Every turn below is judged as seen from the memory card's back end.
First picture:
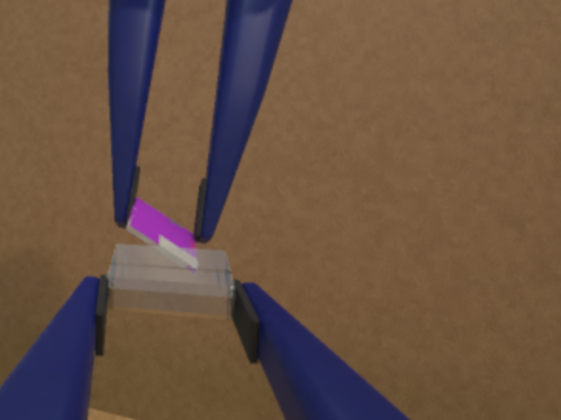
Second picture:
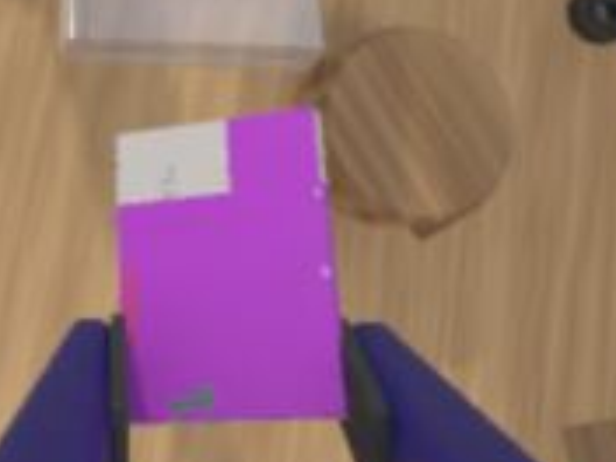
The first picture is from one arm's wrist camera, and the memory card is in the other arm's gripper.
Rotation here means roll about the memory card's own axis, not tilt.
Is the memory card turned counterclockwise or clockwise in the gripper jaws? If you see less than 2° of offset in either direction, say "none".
counterclockwise
